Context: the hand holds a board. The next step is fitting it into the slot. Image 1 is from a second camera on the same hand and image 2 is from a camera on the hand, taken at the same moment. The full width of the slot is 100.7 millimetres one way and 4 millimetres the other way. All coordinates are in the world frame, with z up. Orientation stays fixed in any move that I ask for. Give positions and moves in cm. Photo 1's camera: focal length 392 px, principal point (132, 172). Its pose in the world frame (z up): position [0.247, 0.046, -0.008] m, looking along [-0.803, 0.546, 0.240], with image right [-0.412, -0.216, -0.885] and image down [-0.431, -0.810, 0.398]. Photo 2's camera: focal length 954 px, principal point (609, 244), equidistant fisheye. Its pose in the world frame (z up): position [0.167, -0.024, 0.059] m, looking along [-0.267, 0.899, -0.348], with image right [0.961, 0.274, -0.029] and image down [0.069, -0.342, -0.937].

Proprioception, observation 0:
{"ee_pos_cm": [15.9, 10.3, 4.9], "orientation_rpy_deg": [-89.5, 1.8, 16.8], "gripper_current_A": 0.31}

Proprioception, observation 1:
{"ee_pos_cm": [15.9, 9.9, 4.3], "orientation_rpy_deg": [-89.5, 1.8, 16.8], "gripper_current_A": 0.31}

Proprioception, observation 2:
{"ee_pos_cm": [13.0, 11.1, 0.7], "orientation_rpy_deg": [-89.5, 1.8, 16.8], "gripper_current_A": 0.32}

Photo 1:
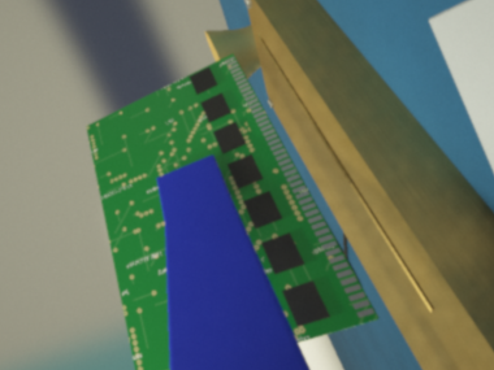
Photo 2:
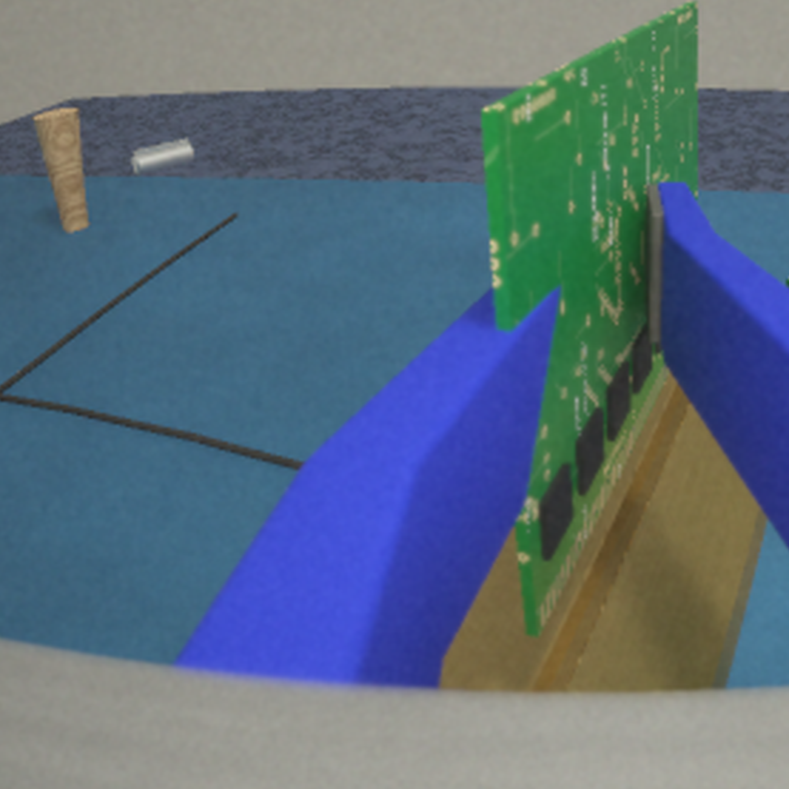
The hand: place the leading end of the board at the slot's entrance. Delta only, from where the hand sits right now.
[0.1, 0.0, -1.1]
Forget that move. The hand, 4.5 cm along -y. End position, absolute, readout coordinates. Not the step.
[13.0, 6.6, 0.7]
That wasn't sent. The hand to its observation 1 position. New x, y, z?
[15.9, 9.9, 4.3]
